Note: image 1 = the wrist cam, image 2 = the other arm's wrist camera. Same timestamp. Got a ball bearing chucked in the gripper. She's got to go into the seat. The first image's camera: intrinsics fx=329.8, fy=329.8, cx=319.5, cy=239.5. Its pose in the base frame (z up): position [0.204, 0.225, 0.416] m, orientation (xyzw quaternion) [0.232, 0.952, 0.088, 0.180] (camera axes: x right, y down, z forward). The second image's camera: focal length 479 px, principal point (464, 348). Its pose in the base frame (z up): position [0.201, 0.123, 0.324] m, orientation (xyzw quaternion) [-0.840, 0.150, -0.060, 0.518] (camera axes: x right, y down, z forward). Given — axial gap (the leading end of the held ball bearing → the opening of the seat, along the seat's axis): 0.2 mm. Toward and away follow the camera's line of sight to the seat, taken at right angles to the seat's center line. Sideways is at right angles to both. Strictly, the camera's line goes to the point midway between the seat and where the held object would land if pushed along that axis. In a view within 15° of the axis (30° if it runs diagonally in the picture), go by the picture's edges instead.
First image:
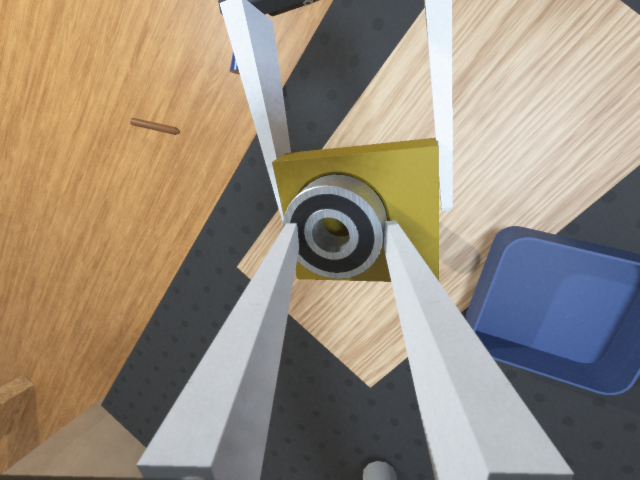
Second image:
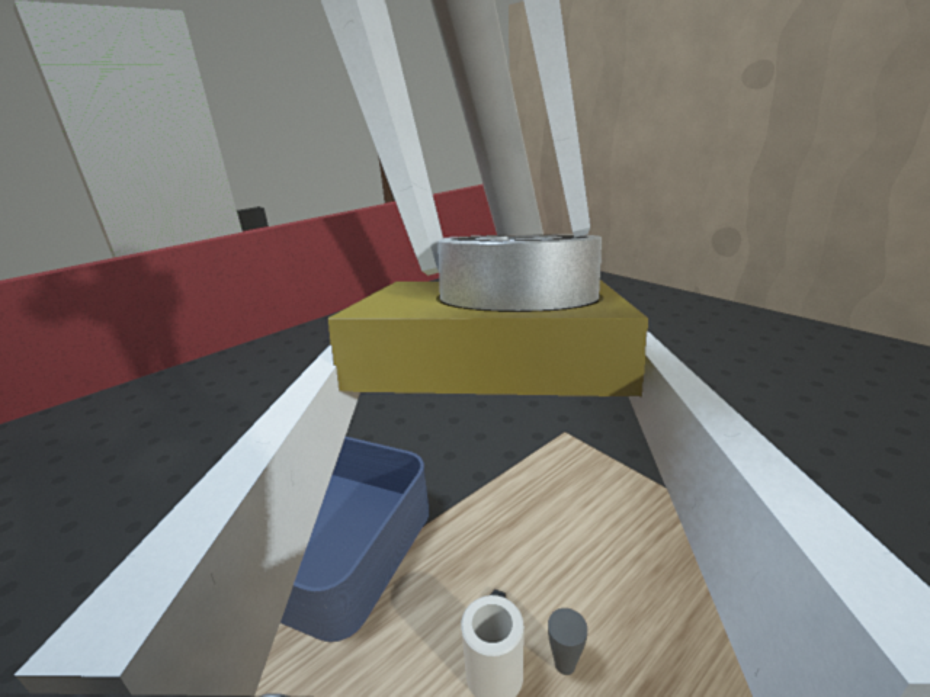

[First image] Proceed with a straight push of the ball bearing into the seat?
Yes. It's lined up and straight, so guide it straight in.
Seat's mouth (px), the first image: (339, 220)
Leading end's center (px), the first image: (339, 220)
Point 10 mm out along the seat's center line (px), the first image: (333, 230)
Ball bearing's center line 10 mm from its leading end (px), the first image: (333, 230)
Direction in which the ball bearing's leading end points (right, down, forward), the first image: [0.28, -0.45, 0.85]
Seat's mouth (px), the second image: (518, 296)
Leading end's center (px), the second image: (518, 295)
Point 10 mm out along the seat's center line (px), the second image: (518, 258)
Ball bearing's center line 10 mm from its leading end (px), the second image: (518, 257)
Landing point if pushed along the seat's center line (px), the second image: (518, 296)
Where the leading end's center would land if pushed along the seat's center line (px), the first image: (339, 220)
